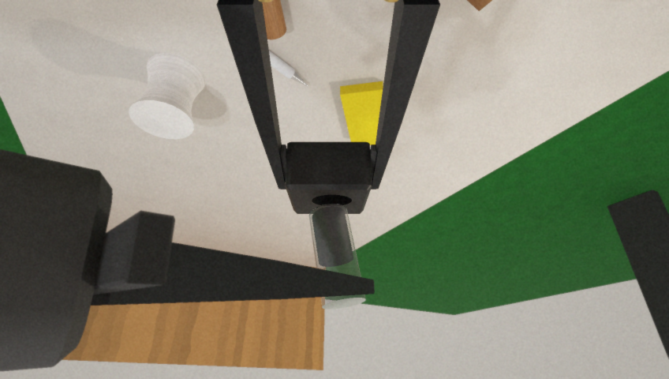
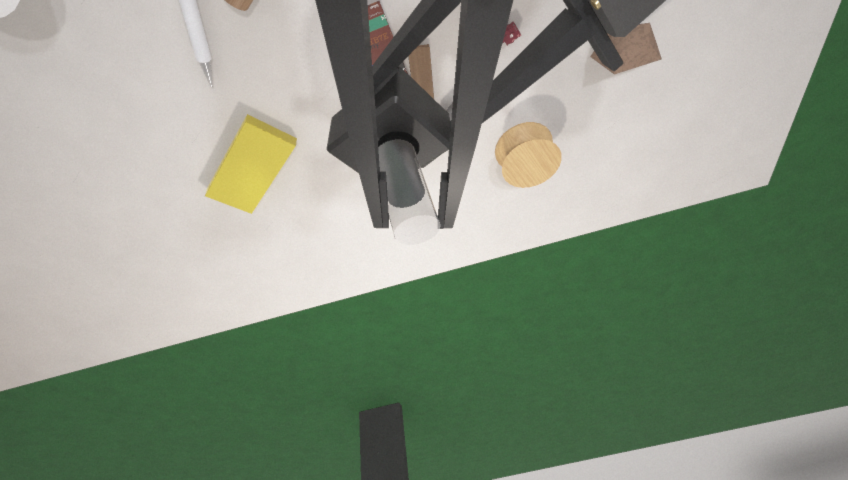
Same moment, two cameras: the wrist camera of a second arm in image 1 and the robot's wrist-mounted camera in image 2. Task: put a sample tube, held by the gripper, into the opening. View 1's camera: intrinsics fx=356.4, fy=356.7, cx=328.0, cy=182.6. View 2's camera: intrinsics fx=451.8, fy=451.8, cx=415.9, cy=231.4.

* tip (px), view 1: (327, 211)
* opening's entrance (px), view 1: (331, 200)
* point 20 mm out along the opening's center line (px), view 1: (331, 241)
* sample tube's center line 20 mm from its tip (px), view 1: (334, 250)
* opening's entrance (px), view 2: (398, 147)
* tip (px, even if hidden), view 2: (394, 154)
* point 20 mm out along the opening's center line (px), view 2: (397, 179)
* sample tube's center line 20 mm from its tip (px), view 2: (403, 186)
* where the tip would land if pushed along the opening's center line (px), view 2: (394, 146)
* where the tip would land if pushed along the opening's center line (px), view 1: (327, 201)

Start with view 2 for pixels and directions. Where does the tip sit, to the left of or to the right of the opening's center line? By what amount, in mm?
1.8 mm left

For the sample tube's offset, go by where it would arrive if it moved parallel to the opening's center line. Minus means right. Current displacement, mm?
1.8 mm

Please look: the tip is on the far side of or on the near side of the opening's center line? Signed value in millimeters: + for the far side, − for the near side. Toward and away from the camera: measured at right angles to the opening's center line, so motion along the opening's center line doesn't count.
-1.0

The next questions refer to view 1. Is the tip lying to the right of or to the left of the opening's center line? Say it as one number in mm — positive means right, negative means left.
-2.0

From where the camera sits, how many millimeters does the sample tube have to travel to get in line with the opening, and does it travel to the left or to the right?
2.0 mm, to the right
